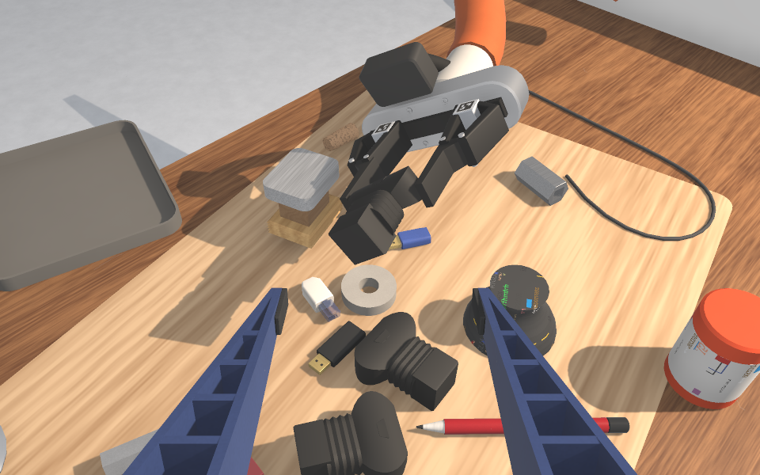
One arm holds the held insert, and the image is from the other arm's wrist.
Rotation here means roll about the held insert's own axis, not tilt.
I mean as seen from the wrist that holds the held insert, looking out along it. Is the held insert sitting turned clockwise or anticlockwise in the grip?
Clockwise
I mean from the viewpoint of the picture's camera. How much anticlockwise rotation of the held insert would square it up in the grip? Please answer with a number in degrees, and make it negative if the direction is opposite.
-12
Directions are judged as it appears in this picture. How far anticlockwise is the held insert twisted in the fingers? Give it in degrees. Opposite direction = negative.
12
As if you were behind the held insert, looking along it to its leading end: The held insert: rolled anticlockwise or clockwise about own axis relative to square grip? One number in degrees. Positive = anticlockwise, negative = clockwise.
-12
